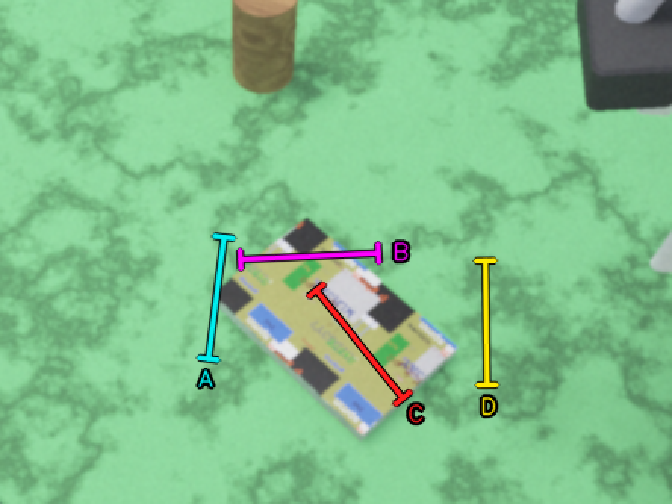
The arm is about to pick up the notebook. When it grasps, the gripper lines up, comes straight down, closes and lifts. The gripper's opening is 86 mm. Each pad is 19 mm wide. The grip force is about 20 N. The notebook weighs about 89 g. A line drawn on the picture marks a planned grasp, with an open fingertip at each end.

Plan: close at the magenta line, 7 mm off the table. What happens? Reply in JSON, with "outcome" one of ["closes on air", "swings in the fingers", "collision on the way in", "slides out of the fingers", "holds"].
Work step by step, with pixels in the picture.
Open fingertips: (240, 259) and (378, 253)
Way in: clear.
The fingers overlap it by 3 mm from their tips.
They meet a corner or a slope.
That's too steep for friction to hold.
Answer: {"outcome": "slides out of the fingers"}
